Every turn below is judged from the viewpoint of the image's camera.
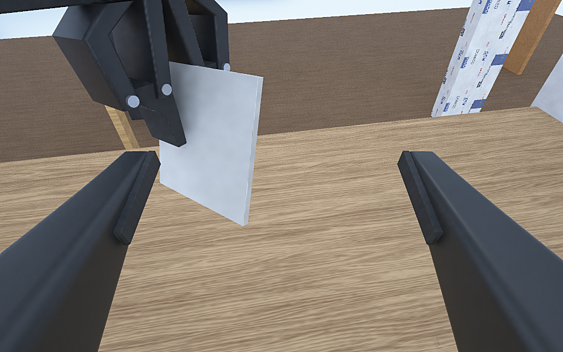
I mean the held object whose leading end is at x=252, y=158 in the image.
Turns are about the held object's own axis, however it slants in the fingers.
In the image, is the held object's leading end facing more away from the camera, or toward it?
Toward
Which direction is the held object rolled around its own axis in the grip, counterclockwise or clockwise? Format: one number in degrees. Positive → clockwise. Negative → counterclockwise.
+18
